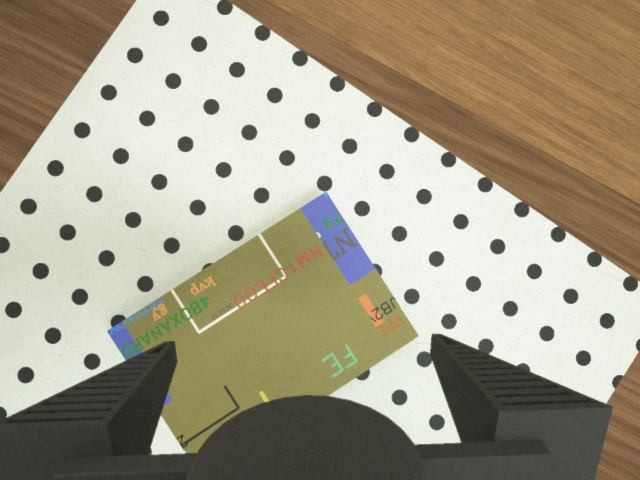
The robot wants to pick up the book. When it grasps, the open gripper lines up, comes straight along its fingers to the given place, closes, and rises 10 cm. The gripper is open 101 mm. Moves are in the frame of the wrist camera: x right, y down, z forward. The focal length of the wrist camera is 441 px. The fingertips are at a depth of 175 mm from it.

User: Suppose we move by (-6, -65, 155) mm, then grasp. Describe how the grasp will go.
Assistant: It slips out as the fingers close.
